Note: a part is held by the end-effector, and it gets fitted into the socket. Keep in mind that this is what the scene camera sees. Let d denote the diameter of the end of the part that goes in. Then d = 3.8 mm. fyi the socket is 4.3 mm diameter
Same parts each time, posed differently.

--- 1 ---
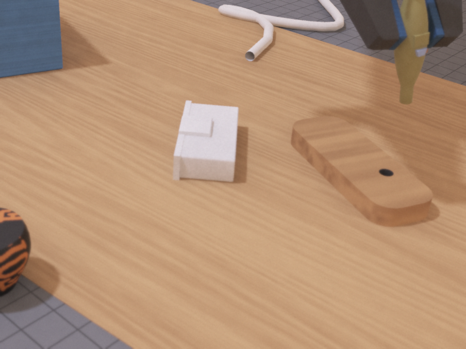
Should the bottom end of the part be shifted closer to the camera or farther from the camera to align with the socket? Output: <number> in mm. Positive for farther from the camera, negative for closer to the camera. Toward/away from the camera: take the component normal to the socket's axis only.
3.4
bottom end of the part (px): [405, 101]
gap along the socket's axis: 27.0 mm

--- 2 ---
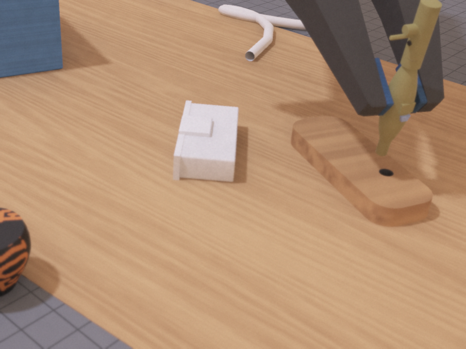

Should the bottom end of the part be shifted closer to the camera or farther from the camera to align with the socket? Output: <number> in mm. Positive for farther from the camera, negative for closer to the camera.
-3.4
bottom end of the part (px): [381, 152]
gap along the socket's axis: 4.9 mm

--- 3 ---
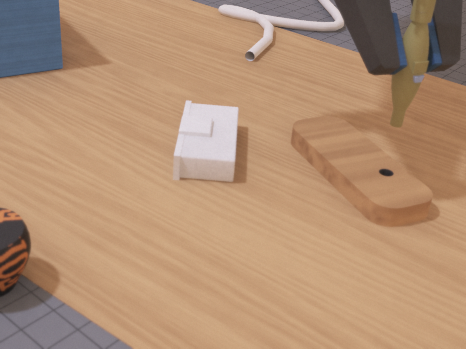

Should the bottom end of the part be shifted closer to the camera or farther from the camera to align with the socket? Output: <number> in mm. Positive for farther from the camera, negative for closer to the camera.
1.0
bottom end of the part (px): [395, 124]
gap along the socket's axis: 17.8 mm

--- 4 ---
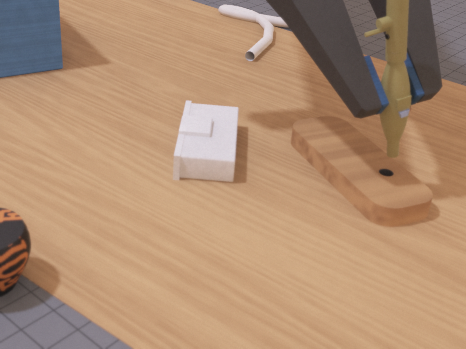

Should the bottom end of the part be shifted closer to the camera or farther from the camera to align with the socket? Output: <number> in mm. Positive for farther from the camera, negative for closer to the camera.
0.9
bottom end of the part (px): [392, 154]
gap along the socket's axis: 7.4 mm
